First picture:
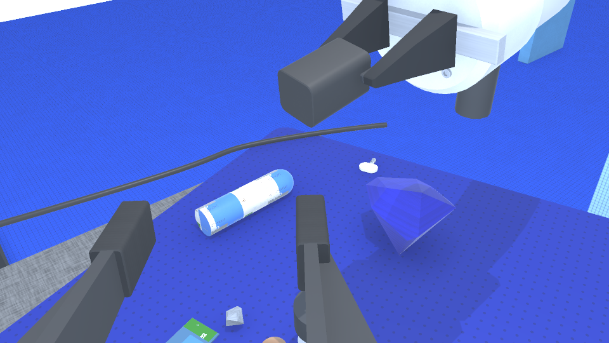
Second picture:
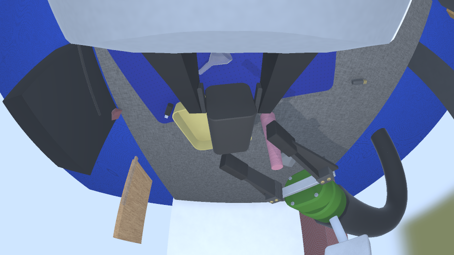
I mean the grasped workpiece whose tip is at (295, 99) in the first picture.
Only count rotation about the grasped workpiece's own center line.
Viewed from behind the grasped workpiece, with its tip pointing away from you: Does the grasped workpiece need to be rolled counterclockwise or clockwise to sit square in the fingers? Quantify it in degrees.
clockwise, 8.1°
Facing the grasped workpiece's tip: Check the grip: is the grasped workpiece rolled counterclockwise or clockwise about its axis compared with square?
clockwise
